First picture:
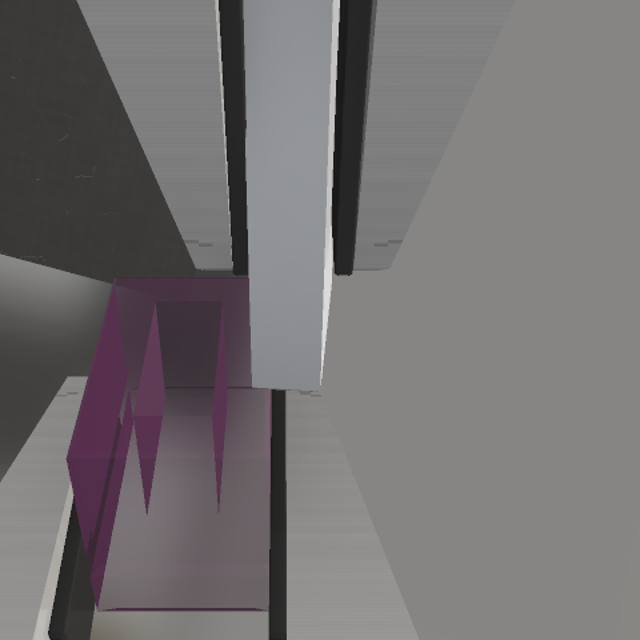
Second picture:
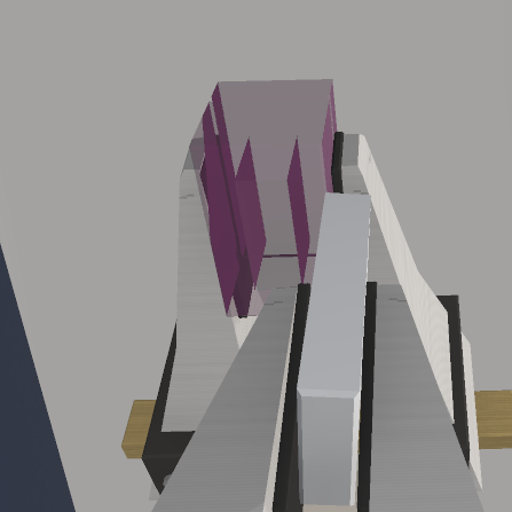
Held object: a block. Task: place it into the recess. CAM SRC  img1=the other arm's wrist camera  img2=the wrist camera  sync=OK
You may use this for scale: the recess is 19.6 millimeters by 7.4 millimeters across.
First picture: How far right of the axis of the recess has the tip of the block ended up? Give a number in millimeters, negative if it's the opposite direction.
11.5

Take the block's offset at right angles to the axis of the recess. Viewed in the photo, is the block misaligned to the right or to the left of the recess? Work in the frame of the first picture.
Right

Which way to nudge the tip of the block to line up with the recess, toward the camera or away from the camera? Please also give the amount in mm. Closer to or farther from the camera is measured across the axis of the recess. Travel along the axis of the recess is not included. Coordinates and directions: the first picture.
away, 0.9 mm

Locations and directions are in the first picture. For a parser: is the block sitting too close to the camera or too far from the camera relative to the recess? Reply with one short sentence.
It is too close to the camera.

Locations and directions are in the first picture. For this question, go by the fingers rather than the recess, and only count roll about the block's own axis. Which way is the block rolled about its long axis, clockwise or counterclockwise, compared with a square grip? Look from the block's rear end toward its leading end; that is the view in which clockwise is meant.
clockwise

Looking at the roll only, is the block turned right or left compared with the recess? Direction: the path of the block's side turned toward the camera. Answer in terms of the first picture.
left

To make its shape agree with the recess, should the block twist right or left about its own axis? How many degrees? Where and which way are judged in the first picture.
right, 6 degrees
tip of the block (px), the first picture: (294, 336)
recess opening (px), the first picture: (181, 354)
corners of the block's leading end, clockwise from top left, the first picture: (277, 288), (326, 290), (314, 392), (258, 388)
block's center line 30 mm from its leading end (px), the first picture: (297, 26)
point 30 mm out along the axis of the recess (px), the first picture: (155, 56)
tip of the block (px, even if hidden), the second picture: (346, 246)
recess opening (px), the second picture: (270, 238)
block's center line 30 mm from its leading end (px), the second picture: (333, 392)
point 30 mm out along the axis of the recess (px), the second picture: (237, 379)
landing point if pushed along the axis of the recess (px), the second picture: (347, 237)
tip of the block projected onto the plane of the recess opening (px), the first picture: (294, 355)

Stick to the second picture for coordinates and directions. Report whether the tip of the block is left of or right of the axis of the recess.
right
